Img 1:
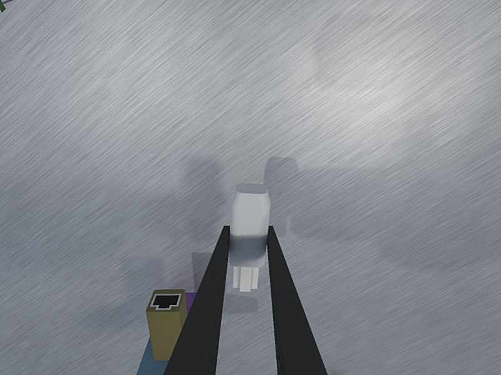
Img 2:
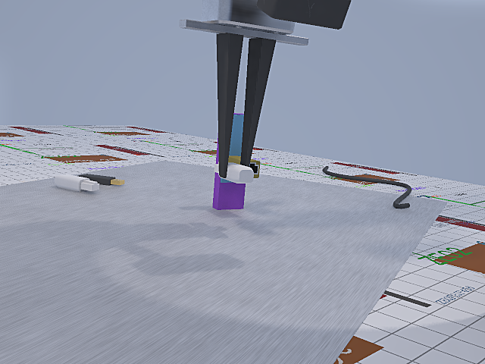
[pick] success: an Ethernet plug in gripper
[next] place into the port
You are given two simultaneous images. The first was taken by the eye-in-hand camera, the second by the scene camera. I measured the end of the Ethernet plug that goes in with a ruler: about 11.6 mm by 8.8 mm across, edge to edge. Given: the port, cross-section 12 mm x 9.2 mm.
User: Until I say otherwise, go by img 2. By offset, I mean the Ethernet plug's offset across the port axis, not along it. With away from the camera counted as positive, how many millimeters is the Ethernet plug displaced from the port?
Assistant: -40.0 mm
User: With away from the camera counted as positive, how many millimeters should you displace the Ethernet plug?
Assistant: 40.0 mm
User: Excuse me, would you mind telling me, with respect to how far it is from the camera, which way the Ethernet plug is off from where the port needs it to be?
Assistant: Too near the camera
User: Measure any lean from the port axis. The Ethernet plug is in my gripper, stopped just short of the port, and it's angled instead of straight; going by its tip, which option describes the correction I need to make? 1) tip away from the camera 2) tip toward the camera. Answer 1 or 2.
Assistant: 2
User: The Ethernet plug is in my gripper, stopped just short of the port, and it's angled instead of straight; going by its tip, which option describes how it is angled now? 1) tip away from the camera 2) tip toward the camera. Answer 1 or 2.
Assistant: 1
